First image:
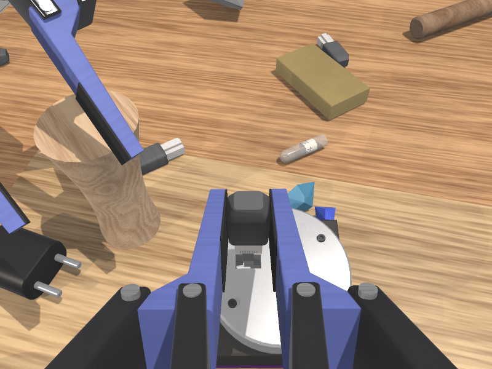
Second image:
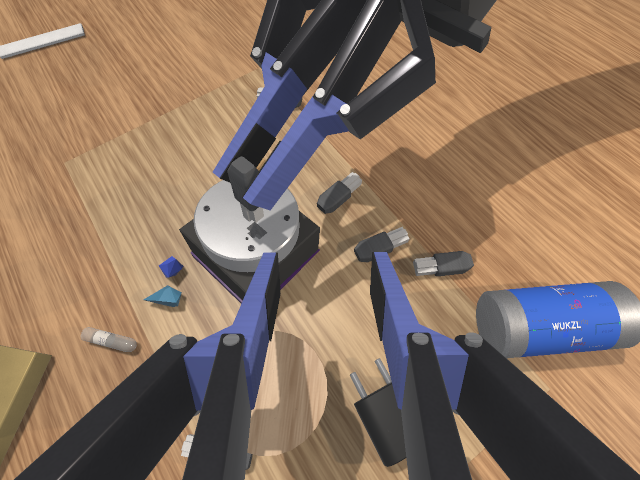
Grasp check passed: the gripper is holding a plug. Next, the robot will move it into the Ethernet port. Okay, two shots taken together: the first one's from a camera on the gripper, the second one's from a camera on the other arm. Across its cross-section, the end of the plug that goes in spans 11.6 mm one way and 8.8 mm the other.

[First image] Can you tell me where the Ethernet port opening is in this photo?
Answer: [248, 261]
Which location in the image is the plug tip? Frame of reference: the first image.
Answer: [248, 246]
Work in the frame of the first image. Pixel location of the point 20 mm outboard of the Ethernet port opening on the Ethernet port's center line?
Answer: [247, 245]
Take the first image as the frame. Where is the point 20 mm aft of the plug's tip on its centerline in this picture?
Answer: [248, 227]
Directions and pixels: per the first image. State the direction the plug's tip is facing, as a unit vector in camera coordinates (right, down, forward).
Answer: [0.00, 0.52, 0.86]
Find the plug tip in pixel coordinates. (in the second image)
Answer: [253, 214]
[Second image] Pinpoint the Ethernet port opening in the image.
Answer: [256, 230]
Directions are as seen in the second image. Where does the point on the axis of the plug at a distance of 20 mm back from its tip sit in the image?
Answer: [248, 193]
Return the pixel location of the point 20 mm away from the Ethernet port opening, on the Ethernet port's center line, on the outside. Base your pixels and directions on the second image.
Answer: [253, 212]
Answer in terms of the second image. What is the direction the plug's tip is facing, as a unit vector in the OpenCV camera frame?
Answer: [-0.05, 0.49, 0.87]
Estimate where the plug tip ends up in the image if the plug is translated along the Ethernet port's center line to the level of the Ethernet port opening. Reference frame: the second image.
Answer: [256, 230]
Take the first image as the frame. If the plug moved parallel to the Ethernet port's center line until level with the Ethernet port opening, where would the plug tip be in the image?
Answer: [248, 261]
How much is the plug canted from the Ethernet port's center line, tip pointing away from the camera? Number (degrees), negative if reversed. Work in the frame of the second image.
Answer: 0
